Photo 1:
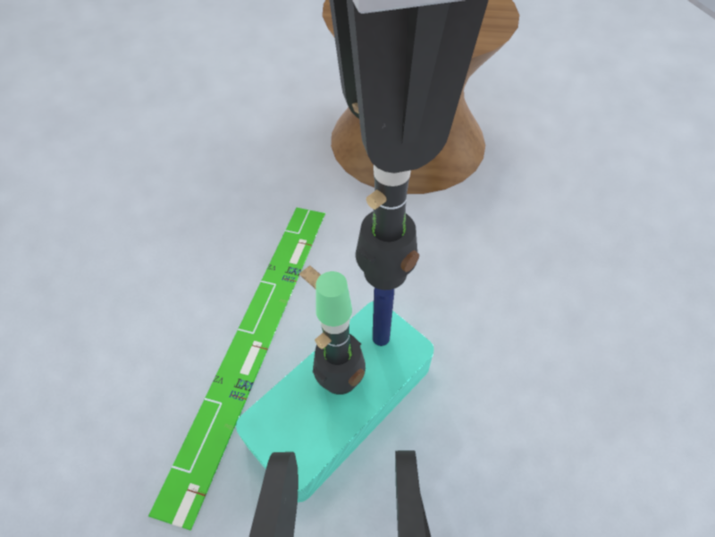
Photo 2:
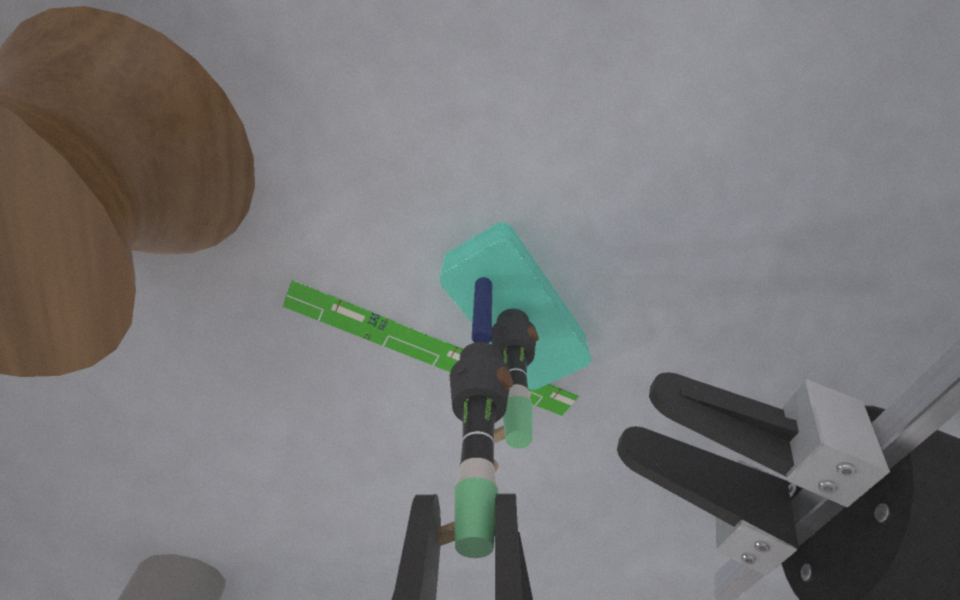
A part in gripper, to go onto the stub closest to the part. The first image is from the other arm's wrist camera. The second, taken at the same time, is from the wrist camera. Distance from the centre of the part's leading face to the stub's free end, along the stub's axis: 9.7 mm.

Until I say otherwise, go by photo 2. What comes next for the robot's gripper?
It's lined up and straight, so push it straight on.
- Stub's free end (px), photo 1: (384, 289)
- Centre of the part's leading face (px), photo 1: (385, 272)
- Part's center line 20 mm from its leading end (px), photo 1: (388, 230)
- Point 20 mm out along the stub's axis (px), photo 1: (386, 251)
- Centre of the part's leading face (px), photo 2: (480, 358)
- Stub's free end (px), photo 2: (481, 338)
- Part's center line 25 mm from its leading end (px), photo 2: (478, 418)
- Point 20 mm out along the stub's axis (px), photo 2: (480, 380)
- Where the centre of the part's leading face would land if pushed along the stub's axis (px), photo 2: (481, 338)
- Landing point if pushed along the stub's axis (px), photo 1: (384, 289)
